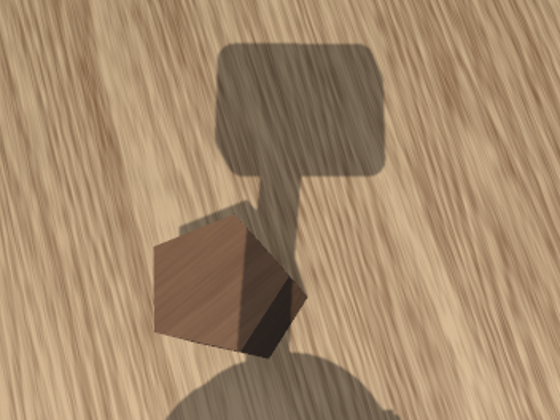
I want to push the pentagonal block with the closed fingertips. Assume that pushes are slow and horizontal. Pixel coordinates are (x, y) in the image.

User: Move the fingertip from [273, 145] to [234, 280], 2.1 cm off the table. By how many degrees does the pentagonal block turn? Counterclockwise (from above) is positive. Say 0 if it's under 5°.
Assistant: 0
